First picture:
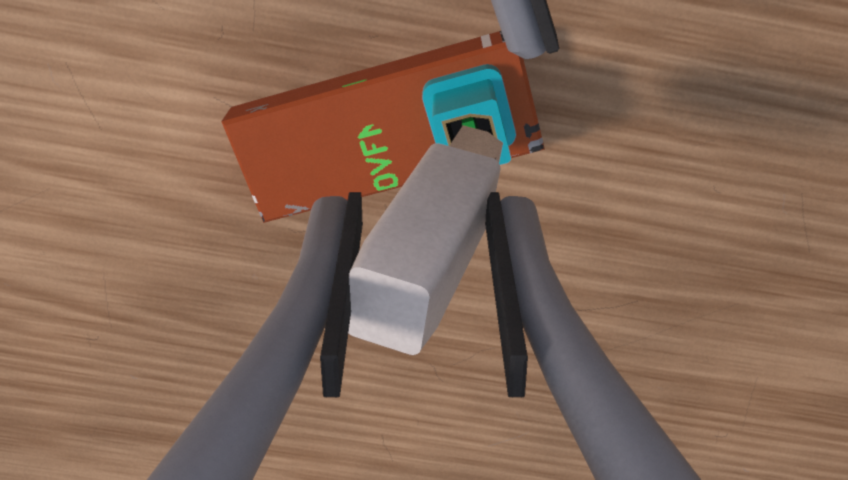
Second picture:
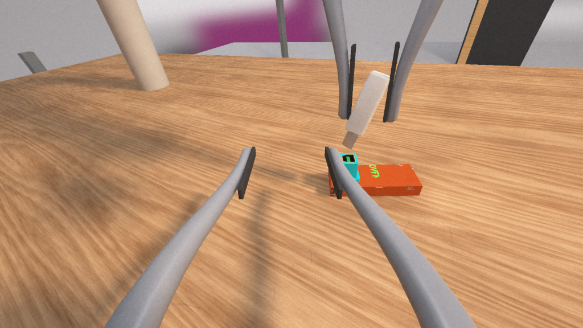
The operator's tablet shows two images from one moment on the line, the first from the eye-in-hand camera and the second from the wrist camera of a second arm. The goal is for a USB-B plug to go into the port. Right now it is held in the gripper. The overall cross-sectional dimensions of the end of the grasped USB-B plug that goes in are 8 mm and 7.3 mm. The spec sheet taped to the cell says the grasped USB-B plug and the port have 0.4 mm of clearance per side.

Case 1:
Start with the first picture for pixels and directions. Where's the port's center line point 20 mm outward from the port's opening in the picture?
[476, 181]
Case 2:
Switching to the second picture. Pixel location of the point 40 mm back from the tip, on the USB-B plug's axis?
[375, 86]
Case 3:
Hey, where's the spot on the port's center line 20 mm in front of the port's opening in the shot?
[350, 134]
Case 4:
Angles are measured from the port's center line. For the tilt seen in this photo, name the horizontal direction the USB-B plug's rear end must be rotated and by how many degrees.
Left, 18°
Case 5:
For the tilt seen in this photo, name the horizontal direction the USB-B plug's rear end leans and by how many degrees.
Right, 18°
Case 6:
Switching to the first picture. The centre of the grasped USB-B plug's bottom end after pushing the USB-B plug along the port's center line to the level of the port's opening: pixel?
[476, 124]
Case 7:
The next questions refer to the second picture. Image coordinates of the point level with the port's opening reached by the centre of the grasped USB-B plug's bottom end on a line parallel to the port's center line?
[346, 160]
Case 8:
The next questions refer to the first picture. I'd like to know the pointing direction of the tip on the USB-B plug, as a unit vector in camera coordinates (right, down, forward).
[0.31, -0.52, 0.79]
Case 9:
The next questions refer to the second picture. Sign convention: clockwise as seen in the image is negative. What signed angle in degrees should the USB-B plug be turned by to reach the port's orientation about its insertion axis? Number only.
25
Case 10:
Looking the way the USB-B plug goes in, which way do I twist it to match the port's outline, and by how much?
Counterclockwise, 25°
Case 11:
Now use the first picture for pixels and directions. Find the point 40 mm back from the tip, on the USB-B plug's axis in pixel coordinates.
[402, 282]
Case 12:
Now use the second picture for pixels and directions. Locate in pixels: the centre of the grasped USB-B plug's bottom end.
[347, 144]
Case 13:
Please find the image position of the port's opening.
[348, 158]
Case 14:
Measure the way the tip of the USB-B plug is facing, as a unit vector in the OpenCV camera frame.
[-0.23, 0.77, 0.59]
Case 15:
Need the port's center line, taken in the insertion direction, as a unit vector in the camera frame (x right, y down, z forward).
[0.09, 0.79, 0.60]
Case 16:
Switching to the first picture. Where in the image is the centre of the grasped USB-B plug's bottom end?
[480, 150]
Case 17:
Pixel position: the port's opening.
[472, 139]
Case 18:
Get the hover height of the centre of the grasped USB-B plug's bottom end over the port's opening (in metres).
0.0132 m
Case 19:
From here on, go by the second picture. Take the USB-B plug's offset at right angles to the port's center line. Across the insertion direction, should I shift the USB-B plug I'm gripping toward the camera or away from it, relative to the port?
I should shift it away from the camera.
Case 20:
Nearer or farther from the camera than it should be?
nearer
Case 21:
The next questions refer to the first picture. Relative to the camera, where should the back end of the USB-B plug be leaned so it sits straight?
Toward the camera
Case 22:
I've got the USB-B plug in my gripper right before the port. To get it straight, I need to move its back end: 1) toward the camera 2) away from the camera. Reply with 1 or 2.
1
